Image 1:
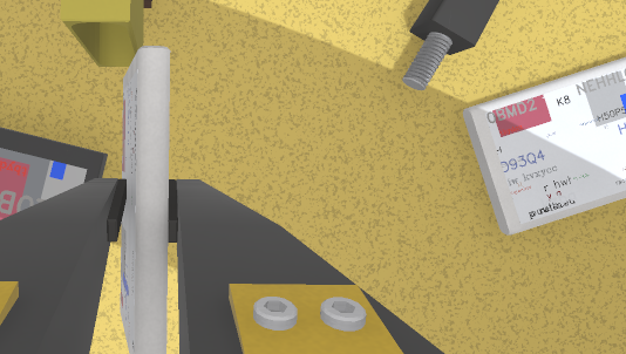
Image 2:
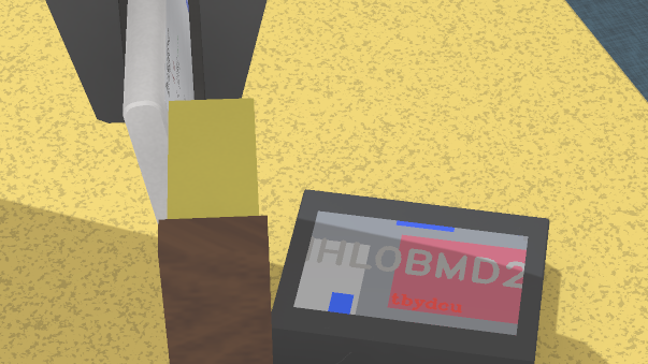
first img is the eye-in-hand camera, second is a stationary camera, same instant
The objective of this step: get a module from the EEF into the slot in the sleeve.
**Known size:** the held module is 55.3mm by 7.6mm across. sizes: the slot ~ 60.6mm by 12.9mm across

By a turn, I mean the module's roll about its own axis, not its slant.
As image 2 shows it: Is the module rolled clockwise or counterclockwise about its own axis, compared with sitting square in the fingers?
Counterclockwise
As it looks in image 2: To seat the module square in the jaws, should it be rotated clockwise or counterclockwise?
Clockwise
